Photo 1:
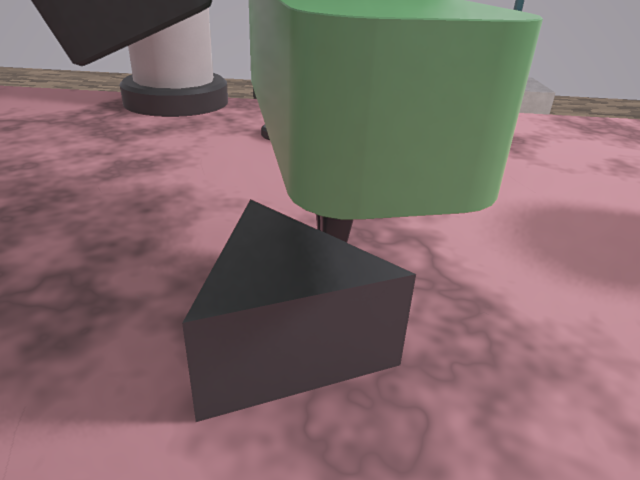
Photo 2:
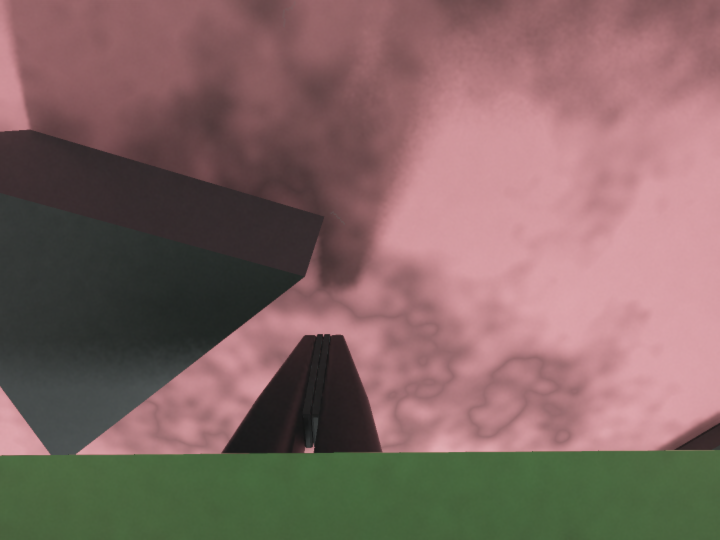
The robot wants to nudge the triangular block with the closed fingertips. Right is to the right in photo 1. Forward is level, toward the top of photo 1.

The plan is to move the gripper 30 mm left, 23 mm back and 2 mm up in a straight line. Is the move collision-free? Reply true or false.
false
